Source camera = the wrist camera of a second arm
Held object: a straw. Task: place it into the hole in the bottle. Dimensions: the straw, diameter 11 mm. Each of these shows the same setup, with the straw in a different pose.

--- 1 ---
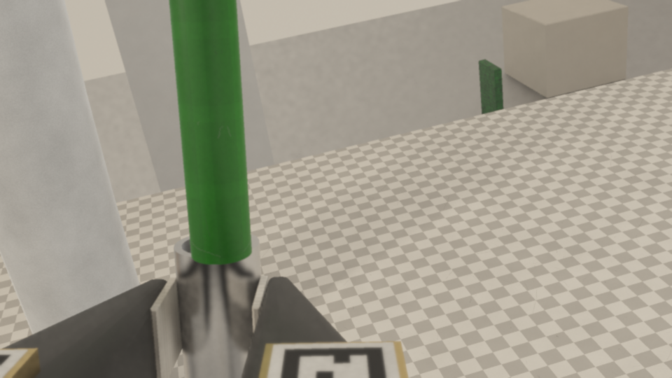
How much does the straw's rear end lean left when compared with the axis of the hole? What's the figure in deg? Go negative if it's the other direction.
0
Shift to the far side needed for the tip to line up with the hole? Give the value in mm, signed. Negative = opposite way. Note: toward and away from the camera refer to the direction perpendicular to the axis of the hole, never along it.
+11
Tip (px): [221, 253]
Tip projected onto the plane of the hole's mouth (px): [222, 261]

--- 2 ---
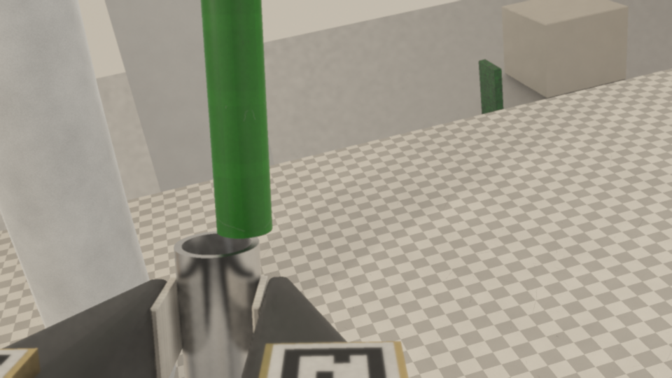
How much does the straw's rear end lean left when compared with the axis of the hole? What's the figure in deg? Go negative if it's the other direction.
0
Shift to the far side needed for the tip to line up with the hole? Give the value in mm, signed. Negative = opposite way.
0
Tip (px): [244, 229]
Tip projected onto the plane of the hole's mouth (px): [245, 240]

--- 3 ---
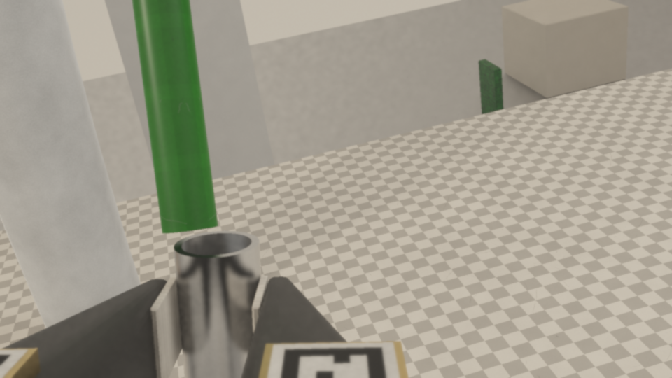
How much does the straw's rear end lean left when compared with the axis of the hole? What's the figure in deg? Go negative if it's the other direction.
+3
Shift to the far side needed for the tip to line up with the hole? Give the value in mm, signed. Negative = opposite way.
-3
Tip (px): [190, 229]
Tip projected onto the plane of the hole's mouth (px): [191, 241]

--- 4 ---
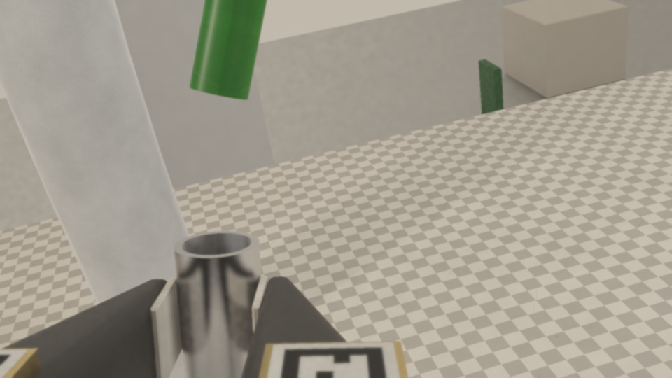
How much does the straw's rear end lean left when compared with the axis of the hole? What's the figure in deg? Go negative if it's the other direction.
-14
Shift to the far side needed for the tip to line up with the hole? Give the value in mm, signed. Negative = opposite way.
0
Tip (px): [218, 93]
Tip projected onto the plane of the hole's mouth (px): [228, 243]

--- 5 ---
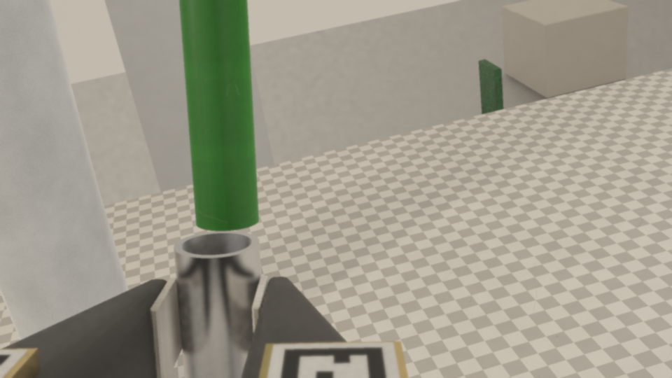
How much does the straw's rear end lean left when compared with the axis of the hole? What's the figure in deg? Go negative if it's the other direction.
0
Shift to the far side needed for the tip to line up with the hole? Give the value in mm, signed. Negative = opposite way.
+14
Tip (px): [227, 221]
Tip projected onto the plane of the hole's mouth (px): [230, 267]

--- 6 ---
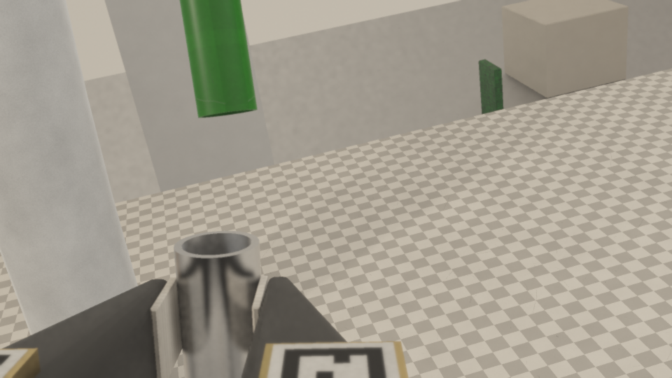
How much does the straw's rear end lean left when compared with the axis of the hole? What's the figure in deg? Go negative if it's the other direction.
+5
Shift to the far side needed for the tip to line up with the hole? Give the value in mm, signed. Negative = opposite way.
+3
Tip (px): [227, 113]
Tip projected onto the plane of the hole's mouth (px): [236, 246]

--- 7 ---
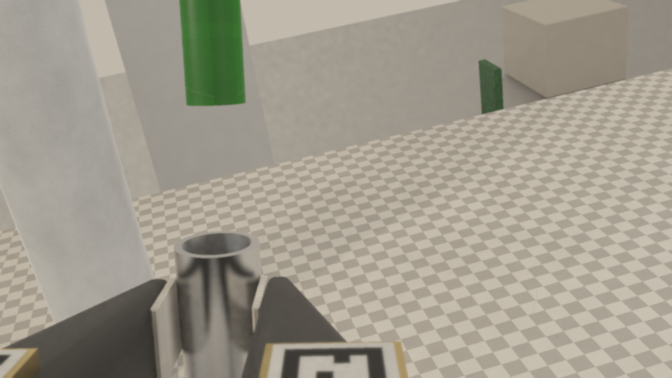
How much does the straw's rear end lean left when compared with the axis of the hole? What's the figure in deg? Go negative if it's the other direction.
0
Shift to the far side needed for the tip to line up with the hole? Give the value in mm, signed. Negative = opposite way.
+1
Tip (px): [216, 103]
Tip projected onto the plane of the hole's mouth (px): [225, 244]

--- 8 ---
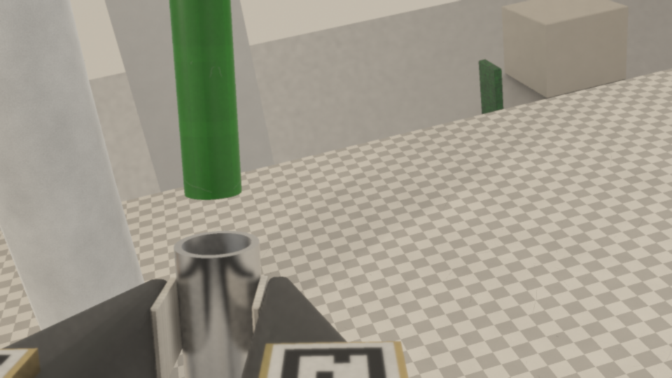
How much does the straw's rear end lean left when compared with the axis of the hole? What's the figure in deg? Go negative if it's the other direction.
0
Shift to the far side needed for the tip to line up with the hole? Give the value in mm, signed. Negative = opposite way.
0
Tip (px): [213, 192]
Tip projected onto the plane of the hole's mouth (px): [216, 243]
